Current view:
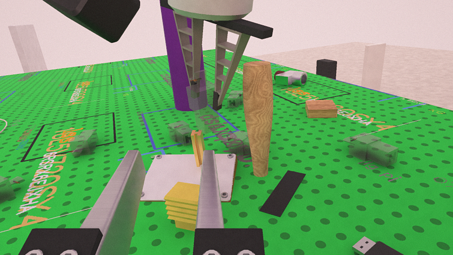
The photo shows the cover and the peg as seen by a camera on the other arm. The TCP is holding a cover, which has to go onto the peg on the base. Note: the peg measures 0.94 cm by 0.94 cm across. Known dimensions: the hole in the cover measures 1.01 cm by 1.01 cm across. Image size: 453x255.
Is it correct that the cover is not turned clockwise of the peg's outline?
Yes

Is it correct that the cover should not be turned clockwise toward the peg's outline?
No

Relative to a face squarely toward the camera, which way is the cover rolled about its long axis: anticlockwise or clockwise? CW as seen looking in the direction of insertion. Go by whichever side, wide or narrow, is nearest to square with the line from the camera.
Anticlockwise

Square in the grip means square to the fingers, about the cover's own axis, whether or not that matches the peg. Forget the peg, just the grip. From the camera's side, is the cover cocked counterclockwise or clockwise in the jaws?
clockwise

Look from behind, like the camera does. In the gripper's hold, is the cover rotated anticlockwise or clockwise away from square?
It's rotated clockwise by 13.8 degrees.

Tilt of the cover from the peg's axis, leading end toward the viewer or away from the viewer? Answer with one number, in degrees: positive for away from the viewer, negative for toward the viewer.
-3.6

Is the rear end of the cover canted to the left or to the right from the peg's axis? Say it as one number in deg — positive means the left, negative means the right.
-0.6

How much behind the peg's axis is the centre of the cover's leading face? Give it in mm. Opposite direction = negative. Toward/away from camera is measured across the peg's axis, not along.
-4.5
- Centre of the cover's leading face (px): [208, 128]
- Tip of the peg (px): [196, 132]
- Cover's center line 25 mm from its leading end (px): [204, 103]
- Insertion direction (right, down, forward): [0.10, 0.84, 0.54]
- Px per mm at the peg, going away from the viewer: 0.6
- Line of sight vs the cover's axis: 62.0°
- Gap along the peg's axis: 5.5 mm
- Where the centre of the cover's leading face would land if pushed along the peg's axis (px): [209, 133]
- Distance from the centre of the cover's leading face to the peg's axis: 12.6 mm
